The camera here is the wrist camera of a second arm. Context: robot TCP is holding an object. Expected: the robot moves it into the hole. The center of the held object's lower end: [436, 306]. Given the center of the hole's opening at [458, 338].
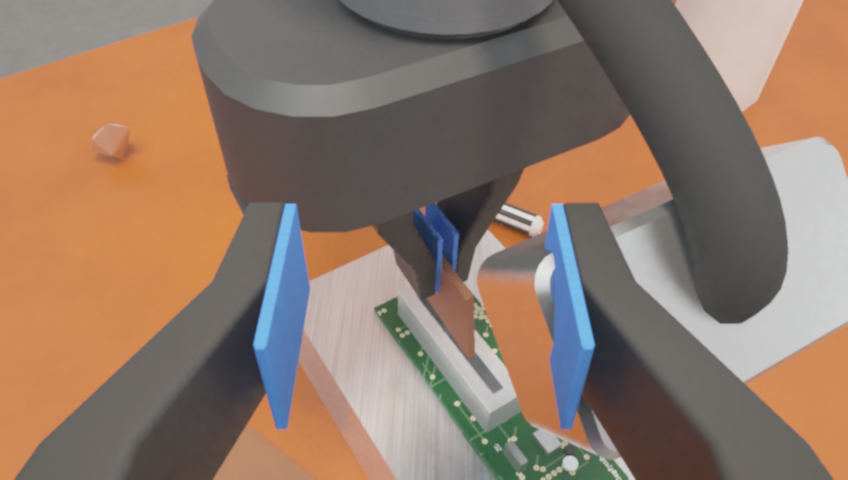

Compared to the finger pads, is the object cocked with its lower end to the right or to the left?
Right
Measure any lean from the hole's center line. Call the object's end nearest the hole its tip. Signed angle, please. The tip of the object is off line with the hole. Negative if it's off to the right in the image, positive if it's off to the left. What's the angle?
-5°
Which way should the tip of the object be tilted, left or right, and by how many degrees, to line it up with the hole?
Left, 5 degrees
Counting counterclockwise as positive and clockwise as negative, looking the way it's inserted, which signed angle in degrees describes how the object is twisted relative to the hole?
-4°
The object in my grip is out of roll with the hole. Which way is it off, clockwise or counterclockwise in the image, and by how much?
Clockwise, by 4°.
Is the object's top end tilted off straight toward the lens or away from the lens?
Toward the lens, 4 degrees.
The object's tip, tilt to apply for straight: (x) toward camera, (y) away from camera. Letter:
x
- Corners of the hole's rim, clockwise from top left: [416, 295], [426, 290], [504, 386], [493, 393]
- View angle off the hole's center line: 34°
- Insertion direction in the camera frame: [-0.02, 0.66, 0.75]
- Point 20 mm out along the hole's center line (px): [461, 308]
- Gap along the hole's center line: 21.3 mm
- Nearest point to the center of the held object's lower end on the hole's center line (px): [461, 306]
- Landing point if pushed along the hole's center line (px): [434, 338]
